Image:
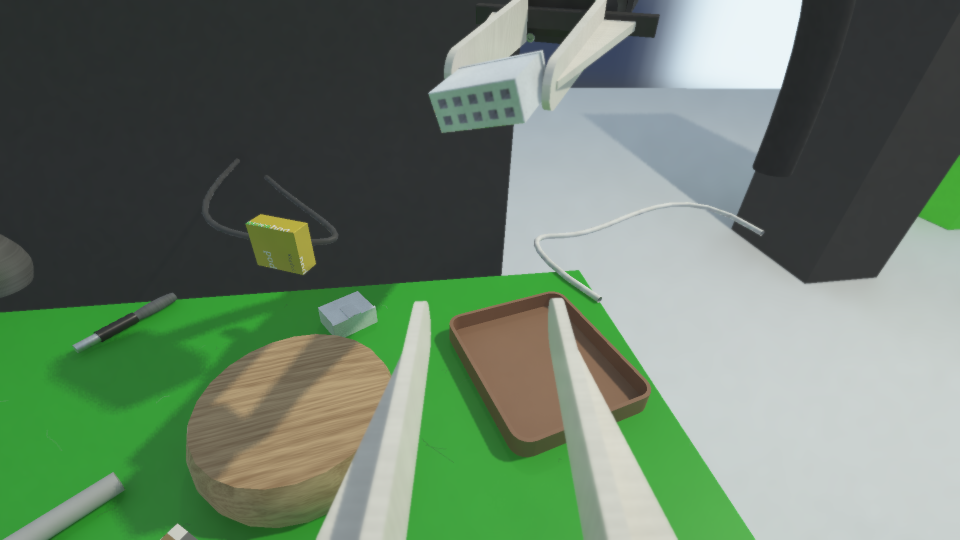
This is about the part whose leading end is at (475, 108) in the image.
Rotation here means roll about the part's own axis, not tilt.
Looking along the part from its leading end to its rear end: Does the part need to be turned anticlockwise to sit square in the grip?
No
